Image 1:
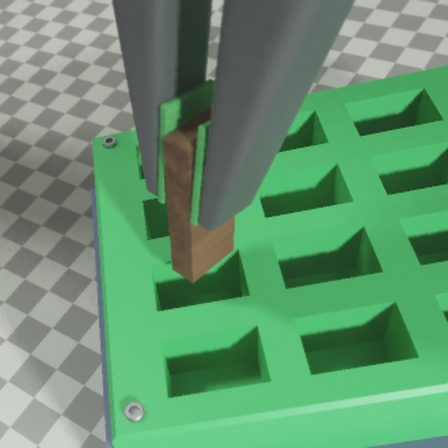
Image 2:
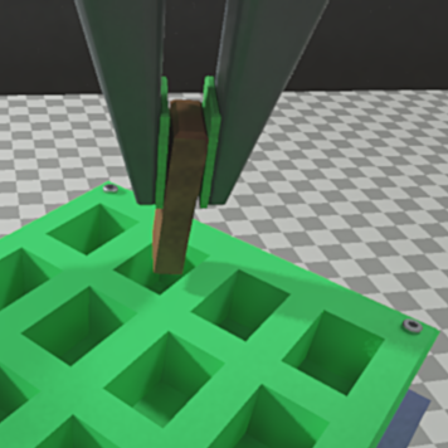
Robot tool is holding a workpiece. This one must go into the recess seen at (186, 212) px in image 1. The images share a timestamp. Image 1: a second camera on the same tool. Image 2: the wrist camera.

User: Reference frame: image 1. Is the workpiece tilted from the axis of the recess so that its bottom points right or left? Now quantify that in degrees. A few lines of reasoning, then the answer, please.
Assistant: Bottom at (203, 262)
30 mm back along its center line: (201, 154)
If it were straight, that would be at (190, 164)
The difference has a component of 13.0 px right
At about 5.19 px/mm, that's 13.0 / 5.19 = 2.5 mm
Its top leans asin(2.5 / 30) = 5° that way, so its bottom points left
=> left, 5°
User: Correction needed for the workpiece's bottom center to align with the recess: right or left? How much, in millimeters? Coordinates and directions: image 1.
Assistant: left, 2.4 mm
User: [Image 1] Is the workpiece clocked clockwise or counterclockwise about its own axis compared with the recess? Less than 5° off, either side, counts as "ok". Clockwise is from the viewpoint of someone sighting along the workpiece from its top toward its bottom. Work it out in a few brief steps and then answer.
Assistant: Across its bottom, its midline runs from (195, 258) to (210, 267)
Matched to the recess, that would run from (201, 255) to (204, 269)
So it's rolled about 39° counterclockwise
=> counterclockwise
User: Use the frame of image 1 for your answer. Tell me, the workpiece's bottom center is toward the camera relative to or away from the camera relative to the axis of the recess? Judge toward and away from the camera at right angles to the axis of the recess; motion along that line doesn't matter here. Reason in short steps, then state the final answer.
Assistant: Image 1: bottom at (203, 262), recess at (186, 212)
Image 2: bottom at (166, 256), recess at (241, 302)
Let g be the gap along the axis, d the offset away from image 1's camera, and s the offset to the right in image 1
s ≈ 2.4 mm
In image 1 it looks -12.3 mm out along the axis: 0.7 g + 0.71 d - 0.01 s = -12.3
In image 2 it looks 6.5 mm out along the axis: 0.78 g - 0.24 d - 0.57 s = 6.5
Solving: g = 3.7 mm, d = -20.9 mm
=> toward
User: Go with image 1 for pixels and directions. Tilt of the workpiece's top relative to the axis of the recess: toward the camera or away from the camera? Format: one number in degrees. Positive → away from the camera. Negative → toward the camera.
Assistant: 5
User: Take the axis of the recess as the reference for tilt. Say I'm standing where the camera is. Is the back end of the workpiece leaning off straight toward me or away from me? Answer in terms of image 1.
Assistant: Away
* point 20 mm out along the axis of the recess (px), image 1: (176, 151)
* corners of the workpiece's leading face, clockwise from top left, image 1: (178, 272), (213, 244), (227, 253), (192, 281)
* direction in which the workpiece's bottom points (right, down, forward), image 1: [0.09, 0.62, 0.78]
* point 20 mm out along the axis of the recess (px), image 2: (260, 229)
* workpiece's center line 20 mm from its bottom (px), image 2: (177, 187)
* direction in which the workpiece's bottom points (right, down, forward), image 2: [-0.07, 0.67, 0.74]
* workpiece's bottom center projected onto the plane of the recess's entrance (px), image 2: (164, 268)
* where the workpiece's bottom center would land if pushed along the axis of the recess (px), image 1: (204, 272)
